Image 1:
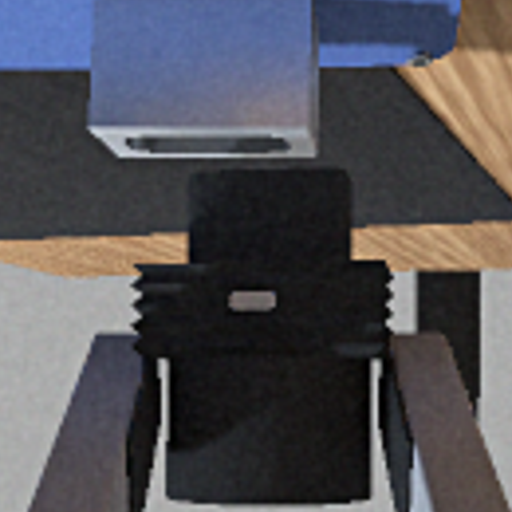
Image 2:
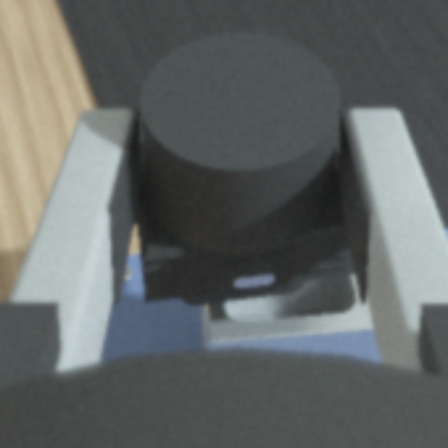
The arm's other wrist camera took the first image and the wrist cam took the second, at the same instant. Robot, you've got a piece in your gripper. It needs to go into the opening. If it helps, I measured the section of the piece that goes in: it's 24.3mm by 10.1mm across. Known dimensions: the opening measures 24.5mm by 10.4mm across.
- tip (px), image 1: (269, 175)
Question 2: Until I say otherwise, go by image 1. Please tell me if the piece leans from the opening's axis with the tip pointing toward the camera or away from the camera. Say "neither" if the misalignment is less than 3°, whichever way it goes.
neither
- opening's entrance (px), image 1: (207, 144)
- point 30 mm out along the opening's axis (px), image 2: (300, 193)
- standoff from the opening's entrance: 4.3 mm
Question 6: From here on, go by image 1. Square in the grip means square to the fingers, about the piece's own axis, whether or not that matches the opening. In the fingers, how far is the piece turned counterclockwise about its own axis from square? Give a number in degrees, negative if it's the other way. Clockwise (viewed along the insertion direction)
+9
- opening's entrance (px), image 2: (289, 293)
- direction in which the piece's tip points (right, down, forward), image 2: [0.00, 0.70, 0.72]
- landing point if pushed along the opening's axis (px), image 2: (239, 291)
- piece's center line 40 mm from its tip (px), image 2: (240, 130)
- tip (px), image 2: (240, 278)
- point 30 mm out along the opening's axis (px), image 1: (201, 346)
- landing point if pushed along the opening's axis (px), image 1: (270, 147)
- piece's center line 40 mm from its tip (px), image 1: (269, 446)
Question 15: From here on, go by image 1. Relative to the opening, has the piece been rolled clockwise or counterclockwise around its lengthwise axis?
counterclockwise
